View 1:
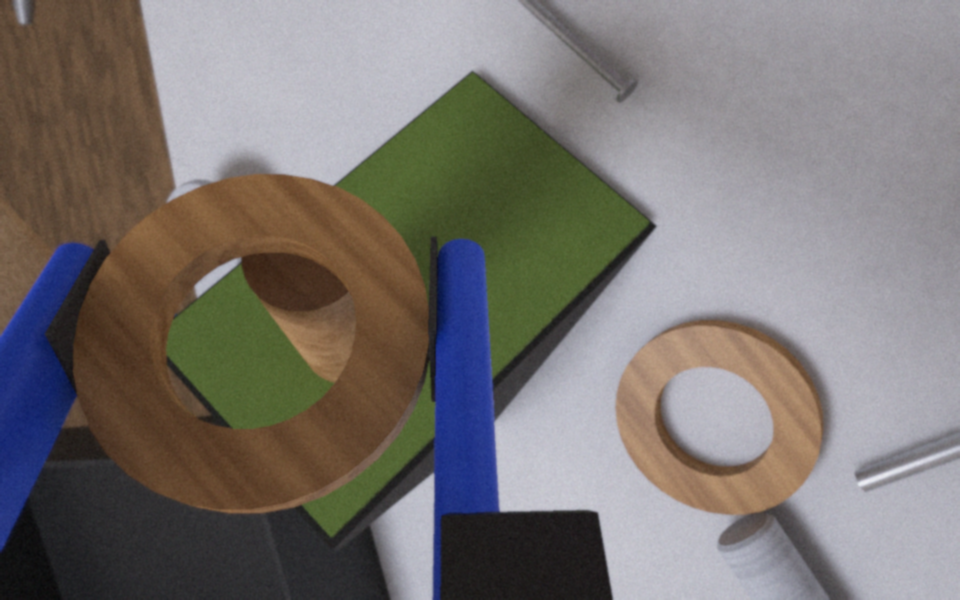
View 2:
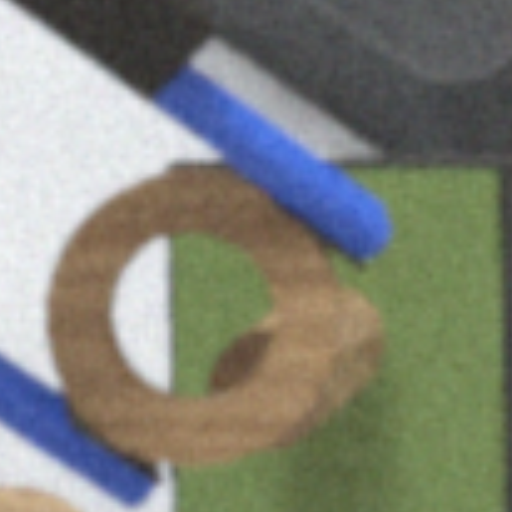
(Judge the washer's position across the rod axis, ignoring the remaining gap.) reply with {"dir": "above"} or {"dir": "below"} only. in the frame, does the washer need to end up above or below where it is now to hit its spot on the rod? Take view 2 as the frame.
{"dir": "below"}

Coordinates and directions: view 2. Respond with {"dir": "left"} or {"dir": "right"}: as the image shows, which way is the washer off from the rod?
{"dir": "left"}
